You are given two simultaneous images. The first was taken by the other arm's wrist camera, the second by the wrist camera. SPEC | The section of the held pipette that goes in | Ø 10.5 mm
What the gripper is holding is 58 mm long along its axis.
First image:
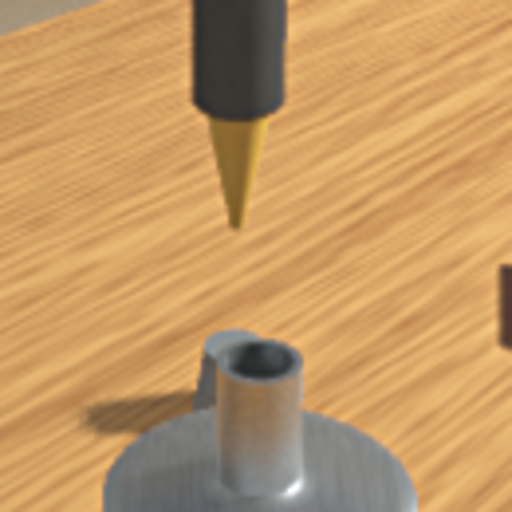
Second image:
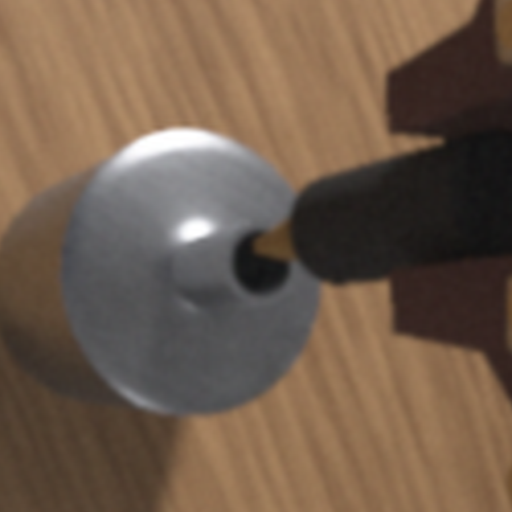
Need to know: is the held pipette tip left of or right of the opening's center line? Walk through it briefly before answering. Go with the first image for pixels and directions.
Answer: Leading end at [236, 228], opening at [259, 360]
Gap along the axis ≈ 19.6 mm
Pushed straight in, it lands at [236, 330]
Its miss has a component of 23.5 px left
Scale that way ≈ 6.03 px/mm
Offset = 23.5 / 6.03 = 3.9 mm
Final answer: Left

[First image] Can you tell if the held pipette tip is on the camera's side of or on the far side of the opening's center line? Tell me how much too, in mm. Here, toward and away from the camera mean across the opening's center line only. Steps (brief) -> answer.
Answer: The first image: leading end at [236, 228], opening at [259, 360]
The second image: leading end at [260, 245], opening at [261, 262]
Let g be the gap along the axis, d the offset away from the first image's camera, and s the offset to the right in the first image
s ≈ -3.9 mm
In the first image it looks 21.4 mm out along the axis: 0.84 g + 0.54 d + 0.01 s = 21.4
In the second image it looks 0.3 mm out along the axis: 0.46 g - 0.71 d + 0.54 s = 0.3
Solving: g = 19.6 mm, d = 9.3 mm
Final answer: Far side, 9.3 mm

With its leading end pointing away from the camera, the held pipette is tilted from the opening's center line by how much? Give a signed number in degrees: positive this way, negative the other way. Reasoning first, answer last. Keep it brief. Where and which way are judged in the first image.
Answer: If it were straight, the held pipette would be seen about 63° from end-on
It's seen about 63° from end-on
Its rear end leans 63 - 63 = 0°
Final answer: 0
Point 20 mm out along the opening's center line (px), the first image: [260, 252]
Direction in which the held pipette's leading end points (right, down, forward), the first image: [0.03, 0.89, 0.46]
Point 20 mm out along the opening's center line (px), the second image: [321, 253]
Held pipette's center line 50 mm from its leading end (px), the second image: [465, 204]
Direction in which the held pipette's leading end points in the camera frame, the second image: [-0.32, 0.01, 0.95]
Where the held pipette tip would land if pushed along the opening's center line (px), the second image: [207, 256]

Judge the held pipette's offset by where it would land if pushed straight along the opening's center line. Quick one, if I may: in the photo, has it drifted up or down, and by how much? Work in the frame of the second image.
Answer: Up, 2.6 mm
